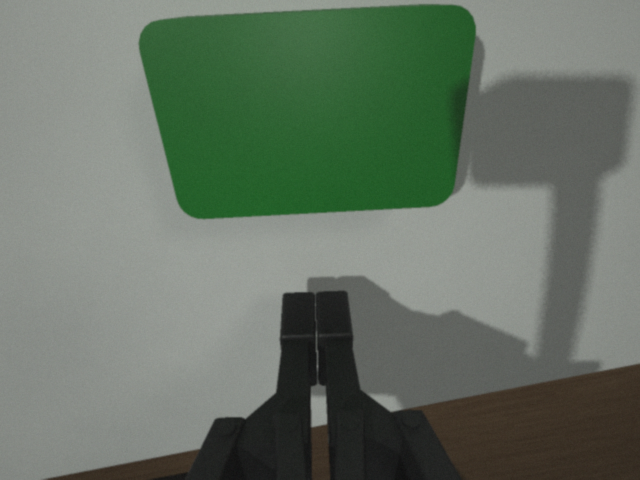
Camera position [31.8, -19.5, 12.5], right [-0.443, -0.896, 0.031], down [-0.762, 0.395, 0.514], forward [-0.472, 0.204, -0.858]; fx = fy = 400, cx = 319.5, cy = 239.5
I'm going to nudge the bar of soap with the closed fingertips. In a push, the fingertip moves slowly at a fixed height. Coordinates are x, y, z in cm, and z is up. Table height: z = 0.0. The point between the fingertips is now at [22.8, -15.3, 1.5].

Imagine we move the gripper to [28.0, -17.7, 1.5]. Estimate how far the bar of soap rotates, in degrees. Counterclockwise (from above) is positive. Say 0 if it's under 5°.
0
